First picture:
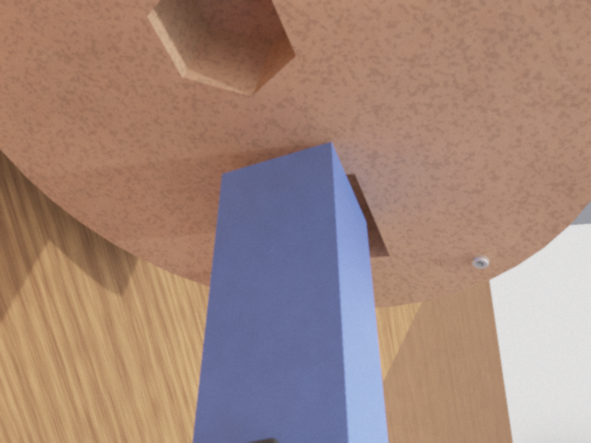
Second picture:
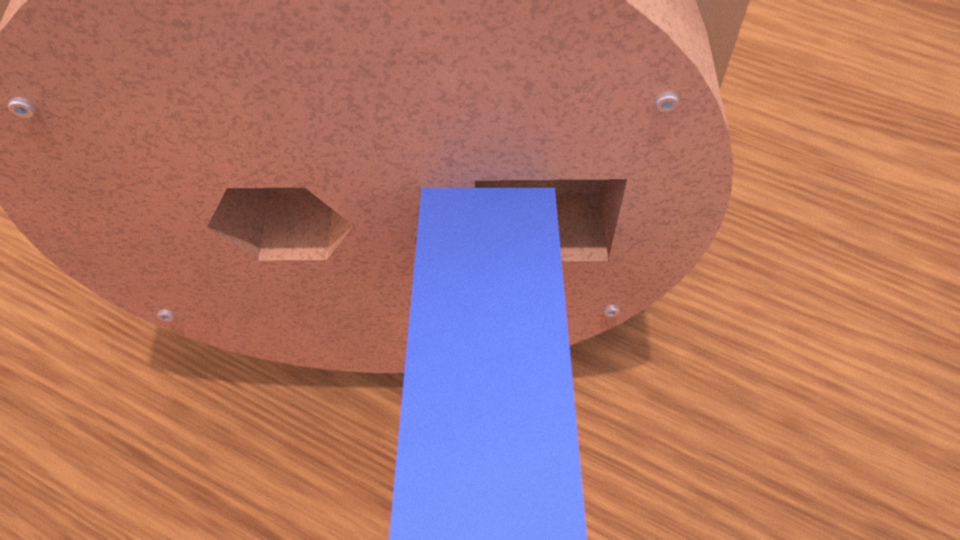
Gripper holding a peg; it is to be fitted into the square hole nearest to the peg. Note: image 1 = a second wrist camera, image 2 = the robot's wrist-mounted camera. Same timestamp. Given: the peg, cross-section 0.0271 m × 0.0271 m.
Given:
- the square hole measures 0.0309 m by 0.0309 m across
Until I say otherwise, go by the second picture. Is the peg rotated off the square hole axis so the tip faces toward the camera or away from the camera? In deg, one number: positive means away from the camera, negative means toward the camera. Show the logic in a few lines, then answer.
If it were straight, the peg would be seen about 56° from end-on
It's seen about 42° from end-on
Its back end leans 56 - 42 = 14° toward the camera, so its tip points away from the camera
Final answer: 14
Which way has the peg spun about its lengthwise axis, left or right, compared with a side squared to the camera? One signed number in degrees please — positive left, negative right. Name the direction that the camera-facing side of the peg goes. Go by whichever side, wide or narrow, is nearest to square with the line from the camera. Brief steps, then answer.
Across its tip, its midline runs from (425, 237) to (551, 237)
Square to the camera, that would run from (425, 237) to (551, 237)
So it's rolled about 0°
Final answer: 0
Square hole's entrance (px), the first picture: (316, 222)
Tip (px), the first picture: (296, 198)
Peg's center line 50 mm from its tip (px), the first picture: (296, 373)
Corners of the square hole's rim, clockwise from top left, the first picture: (239, 186), (354, 173), (390, 256), (283, 263)
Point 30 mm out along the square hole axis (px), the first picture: (290, 319)
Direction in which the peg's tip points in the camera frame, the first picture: [0.00, -0.70, 0.72]
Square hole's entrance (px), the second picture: (546, 223)
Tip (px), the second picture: (488, 237)
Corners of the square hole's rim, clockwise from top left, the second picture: (474, 180), (627, 179), (608, 260), (476, 262)
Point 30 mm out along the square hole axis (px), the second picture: (553, 347)
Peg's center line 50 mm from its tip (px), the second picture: (488, 434)
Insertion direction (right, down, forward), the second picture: [-0.01, -0.85, 0.53]
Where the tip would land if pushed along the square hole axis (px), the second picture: (488, 223)
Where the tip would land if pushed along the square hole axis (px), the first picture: (299, 188)
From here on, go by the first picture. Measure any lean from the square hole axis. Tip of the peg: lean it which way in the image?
Right
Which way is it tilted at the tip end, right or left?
left
